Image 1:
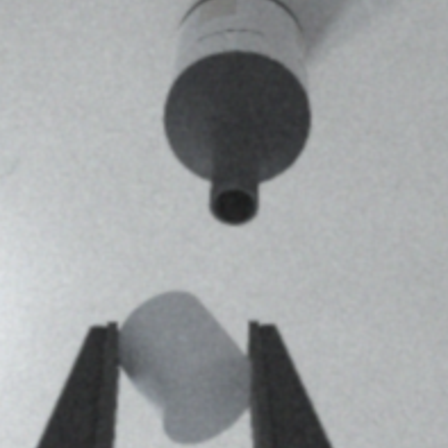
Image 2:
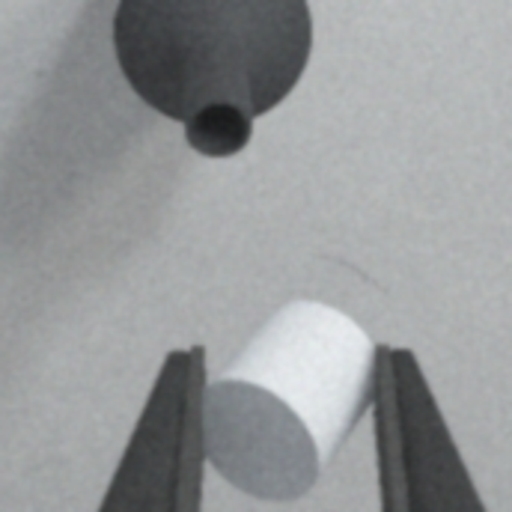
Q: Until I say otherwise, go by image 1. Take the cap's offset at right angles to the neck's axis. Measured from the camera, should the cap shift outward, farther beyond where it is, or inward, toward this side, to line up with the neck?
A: Outward

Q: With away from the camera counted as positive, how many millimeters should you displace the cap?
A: 7.1 mm

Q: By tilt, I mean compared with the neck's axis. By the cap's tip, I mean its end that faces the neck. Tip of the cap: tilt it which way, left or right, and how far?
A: 32° to the right

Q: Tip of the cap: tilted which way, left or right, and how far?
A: 32° to the left

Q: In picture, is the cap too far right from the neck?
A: No
